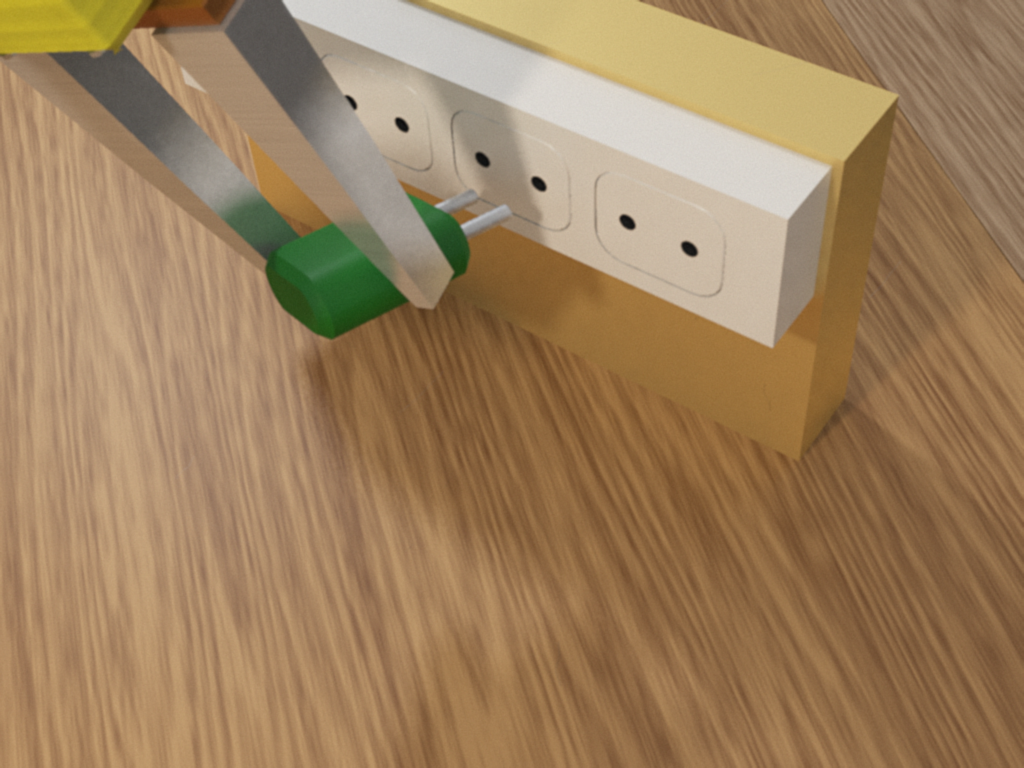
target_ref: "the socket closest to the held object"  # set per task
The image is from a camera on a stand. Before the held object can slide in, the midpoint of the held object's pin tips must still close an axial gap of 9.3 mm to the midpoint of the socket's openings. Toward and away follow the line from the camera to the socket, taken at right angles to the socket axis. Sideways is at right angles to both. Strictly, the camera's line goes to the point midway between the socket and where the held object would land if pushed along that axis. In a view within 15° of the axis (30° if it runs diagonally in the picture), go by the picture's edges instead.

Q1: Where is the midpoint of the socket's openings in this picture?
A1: (510, 171)

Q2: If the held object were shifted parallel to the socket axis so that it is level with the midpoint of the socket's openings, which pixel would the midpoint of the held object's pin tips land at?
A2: (511, 183)

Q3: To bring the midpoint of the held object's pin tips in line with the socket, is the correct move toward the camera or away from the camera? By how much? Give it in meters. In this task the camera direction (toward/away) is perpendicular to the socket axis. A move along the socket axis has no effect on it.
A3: toward, 0.004 m

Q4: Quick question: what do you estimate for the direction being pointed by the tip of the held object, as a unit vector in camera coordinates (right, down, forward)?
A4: [0.83, -0.44, 0.33]

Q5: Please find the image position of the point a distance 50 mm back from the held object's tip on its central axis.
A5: (332, 279)

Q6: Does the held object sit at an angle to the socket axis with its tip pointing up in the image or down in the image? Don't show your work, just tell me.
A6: down

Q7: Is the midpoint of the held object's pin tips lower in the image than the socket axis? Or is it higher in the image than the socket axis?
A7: lower

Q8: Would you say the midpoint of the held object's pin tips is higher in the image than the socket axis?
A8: no

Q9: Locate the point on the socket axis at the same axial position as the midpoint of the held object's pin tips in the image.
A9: (490, 191)

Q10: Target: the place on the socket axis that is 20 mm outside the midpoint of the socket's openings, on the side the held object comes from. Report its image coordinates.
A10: (467, 213)

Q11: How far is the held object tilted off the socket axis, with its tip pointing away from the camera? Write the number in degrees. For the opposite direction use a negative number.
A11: -13

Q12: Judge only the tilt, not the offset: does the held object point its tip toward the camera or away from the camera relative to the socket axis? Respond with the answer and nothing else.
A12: toward

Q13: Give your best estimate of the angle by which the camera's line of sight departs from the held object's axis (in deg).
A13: 68°

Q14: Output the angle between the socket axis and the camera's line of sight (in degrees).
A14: 53°

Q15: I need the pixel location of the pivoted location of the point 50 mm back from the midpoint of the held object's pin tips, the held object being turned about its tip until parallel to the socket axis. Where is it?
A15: (378, 314)

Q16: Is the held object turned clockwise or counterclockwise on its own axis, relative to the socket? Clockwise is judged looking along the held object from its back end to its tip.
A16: counterclockwise

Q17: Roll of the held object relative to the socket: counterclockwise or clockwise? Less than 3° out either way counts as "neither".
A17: counterclockwise

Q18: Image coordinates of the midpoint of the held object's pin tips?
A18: (491, 203)

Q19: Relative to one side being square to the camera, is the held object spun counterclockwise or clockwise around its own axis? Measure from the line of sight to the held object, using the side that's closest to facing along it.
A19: clockwise

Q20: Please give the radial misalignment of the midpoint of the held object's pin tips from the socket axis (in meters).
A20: 0.004 m

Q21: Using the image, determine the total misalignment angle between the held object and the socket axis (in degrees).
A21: 21°
